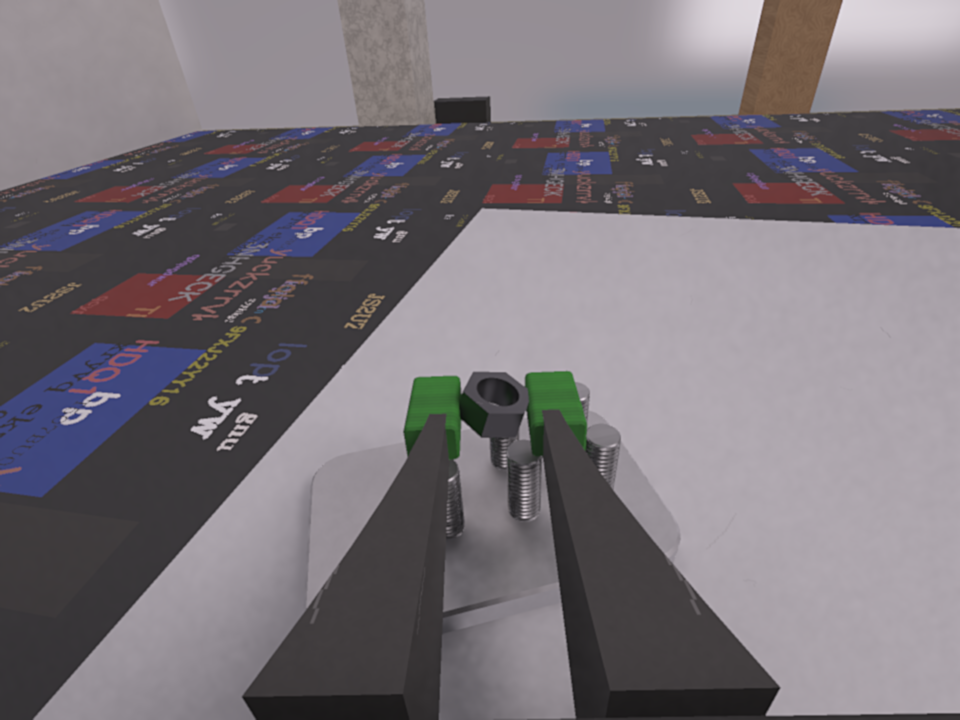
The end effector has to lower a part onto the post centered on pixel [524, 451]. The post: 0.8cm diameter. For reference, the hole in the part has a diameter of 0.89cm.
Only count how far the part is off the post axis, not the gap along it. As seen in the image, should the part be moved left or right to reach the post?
Right
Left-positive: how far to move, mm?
-7.1 mm
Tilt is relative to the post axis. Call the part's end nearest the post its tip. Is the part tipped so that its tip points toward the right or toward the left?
Its tip points toward the left.
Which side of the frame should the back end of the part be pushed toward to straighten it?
Left
